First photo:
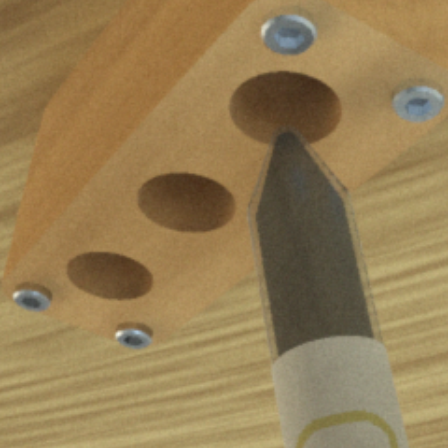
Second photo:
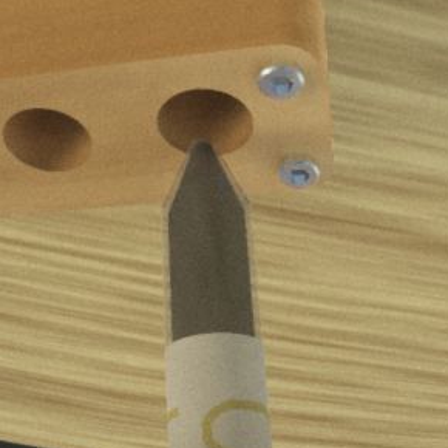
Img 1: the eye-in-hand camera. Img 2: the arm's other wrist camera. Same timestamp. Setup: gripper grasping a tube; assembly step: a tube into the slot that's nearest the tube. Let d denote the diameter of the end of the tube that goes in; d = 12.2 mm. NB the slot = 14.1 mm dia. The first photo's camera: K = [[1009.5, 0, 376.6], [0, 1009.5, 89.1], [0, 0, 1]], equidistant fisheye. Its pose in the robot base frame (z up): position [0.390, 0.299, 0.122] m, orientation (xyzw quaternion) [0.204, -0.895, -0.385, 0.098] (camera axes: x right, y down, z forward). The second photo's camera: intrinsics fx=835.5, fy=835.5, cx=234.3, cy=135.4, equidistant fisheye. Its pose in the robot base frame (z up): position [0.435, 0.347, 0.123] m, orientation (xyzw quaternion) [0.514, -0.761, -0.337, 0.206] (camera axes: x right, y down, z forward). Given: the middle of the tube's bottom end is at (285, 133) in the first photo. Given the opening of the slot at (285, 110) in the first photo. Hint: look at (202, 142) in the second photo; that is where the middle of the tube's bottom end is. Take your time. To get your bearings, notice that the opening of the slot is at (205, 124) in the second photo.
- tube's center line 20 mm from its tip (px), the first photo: (311, 273)
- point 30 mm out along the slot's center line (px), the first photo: (274, 321)
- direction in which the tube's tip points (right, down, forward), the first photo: [-0.20, -0.75, 0.63]
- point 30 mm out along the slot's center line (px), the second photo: (191, 300)
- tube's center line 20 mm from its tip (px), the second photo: (209, 270)
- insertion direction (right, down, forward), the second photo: [0.03, -0.73, 0.69]
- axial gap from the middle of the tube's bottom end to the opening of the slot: 3.3 mm
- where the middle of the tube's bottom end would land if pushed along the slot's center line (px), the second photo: (203, 126)
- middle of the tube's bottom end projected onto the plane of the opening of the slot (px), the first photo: (286, 112)

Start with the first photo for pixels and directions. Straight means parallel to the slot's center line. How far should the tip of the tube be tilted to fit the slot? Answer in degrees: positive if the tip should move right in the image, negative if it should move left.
+10.8°

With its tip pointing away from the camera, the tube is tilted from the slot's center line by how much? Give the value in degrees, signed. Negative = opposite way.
-2.4
